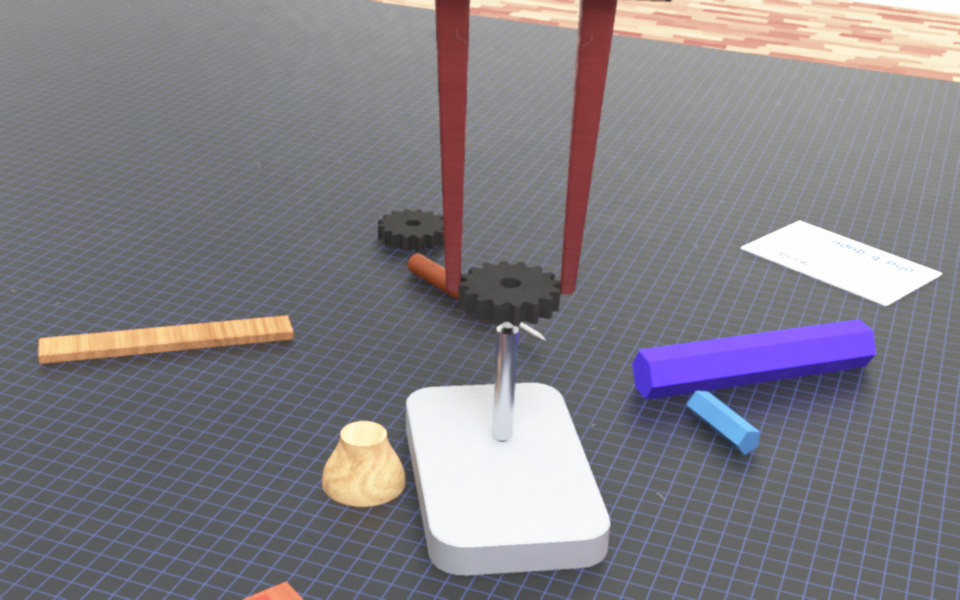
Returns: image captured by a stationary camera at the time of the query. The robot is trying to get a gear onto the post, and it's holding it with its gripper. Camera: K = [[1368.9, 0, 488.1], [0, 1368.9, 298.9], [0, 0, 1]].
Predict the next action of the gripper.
It's lined up and straight, so slide it straight on.
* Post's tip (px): (508, 325)
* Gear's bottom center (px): (509, 302)
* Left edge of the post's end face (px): (501, 324)
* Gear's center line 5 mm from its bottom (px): (509, 289)
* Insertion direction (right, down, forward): [-0.04, 0.89, 0.45]
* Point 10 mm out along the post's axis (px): (509, 300)
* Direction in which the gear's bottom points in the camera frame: [-0.04, 0.89, 0.45]
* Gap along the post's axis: 9.2 mm
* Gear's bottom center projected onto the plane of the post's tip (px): (507, 325)
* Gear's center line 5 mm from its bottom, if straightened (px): (509, 289)
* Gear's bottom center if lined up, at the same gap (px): (509, 302)
